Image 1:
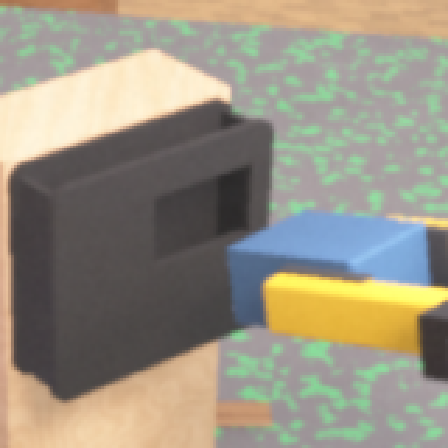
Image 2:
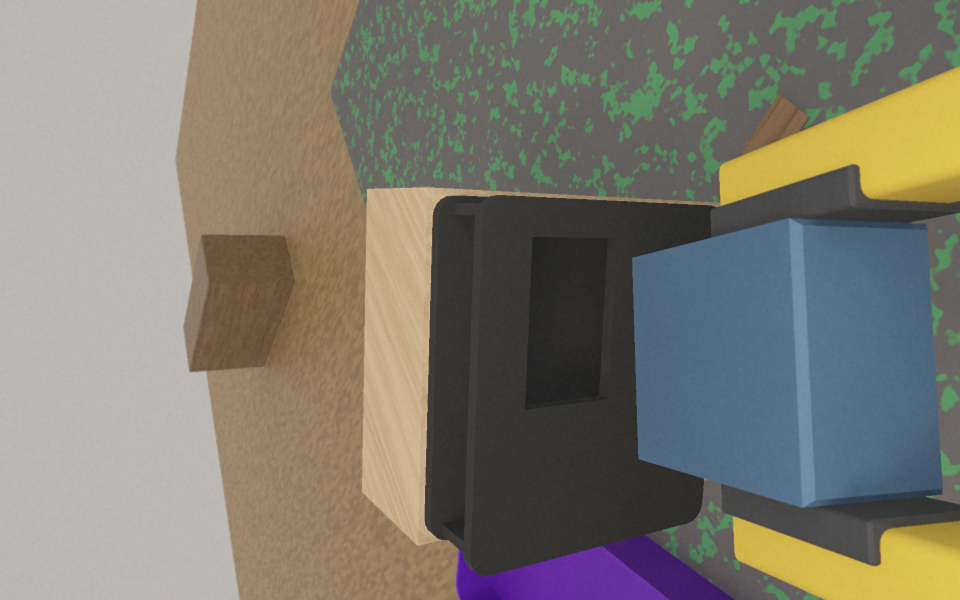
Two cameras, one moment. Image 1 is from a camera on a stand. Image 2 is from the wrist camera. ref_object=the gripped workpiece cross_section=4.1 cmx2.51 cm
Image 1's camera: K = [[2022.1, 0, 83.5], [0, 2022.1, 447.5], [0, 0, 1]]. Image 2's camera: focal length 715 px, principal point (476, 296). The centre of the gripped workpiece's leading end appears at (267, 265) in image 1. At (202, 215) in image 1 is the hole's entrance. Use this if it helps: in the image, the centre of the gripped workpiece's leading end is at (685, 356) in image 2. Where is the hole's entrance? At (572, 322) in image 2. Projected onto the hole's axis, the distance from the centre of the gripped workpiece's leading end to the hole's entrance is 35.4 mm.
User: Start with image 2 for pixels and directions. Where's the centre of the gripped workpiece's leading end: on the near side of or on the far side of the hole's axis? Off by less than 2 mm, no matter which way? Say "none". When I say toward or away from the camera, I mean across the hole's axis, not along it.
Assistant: far side

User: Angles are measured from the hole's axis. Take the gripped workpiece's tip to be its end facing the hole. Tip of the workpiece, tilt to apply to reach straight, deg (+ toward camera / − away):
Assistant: 16.5°

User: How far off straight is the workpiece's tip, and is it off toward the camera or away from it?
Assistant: 16.5°, away from the camera

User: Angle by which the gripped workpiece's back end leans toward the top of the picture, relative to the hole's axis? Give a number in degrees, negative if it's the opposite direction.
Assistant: 7.4

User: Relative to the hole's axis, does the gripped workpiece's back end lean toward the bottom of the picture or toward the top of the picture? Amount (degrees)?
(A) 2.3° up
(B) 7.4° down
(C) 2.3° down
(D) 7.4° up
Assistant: D

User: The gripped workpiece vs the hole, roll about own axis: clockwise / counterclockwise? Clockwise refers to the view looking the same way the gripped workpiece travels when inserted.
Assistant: clockwise

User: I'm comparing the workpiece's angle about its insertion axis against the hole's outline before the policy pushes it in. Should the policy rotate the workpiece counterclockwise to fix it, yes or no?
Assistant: Yes.
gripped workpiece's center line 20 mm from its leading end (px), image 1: (317, 271)
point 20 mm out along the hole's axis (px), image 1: (241, 238)
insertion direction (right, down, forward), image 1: [-0.61, -0.44, 0.66]
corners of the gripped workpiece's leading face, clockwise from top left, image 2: (634, 264), (728, 266), (735, 445), (640, 451)
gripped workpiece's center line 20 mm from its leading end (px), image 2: (746, 357)
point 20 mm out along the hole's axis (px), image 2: (626, 335)
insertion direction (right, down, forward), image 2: [-0.50, -0.12, 0.86]
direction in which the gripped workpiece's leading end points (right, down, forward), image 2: [-0.28, 0.07, 0.96]
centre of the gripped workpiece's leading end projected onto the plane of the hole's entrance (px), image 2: (580, 329)
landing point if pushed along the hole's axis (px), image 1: (197, 225)

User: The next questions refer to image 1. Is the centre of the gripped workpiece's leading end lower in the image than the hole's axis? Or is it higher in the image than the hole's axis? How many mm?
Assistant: 3.5 mm lower

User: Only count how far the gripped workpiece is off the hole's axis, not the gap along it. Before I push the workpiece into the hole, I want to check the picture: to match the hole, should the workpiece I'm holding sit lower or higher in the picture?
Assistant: higher
